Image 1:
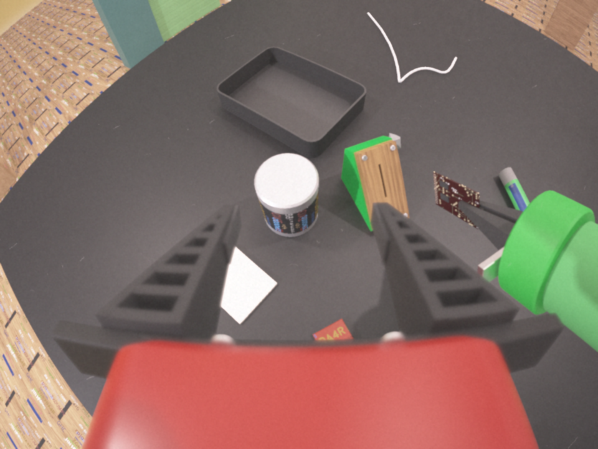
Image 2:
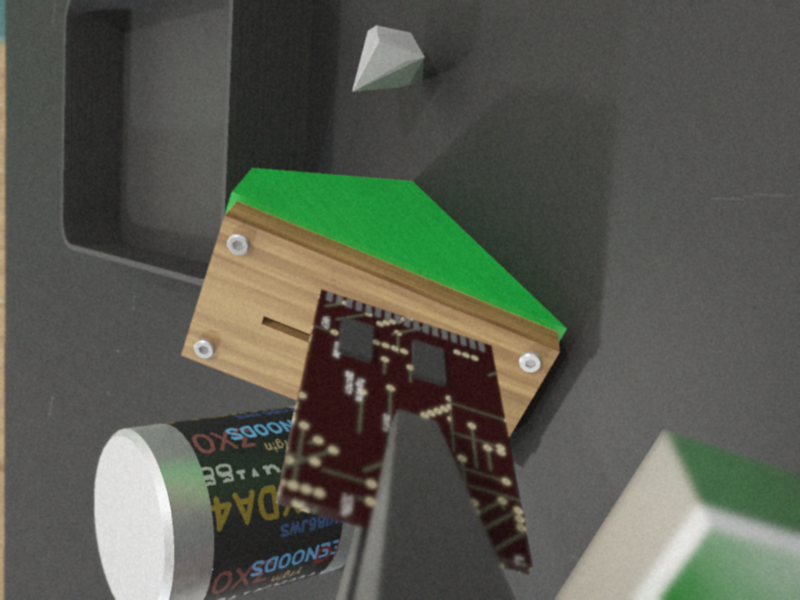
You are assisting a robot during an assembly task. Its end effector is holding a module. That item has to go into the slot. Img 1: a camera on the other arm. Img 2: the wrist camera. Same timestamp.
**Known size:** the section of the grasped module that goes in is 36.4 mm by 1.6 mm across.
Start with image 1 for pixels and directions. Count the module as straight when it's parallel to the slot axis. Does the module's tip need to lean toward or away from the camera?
It needs to lean away from the camera.

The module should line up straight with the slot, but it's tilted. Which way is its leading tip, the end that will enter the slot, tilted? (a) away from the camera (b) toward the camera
b

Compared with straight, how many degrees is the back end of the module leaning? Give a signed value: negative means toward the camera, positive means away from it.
+6°

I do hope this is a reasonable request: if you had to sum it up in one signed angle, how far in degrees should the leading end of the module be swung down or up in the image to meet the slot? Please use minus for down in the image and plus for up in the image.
-2°

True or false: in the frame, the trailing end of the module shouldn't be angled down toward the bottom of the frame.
True

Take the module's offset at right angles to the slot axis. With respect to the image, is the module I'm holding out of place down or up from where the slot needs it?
up

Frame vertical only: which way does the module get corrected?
Toward the bottom

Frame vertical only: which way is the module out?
Toward the top

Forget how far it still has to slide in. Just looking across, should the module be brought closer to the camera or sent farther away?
closer

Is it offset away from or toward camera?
Away
